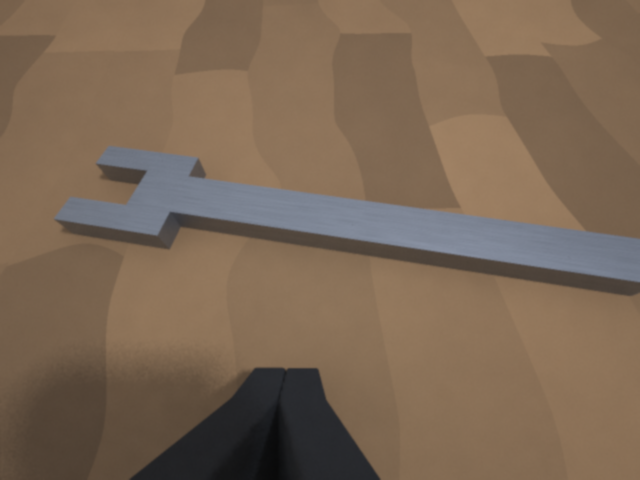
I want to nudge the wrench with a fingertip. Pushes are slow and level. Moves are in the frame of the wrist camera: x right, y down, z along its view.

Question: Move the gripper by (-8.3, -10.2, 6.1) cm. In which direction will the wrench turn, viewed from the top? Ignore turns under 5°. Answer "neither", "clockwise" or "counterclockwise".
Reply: clockwise
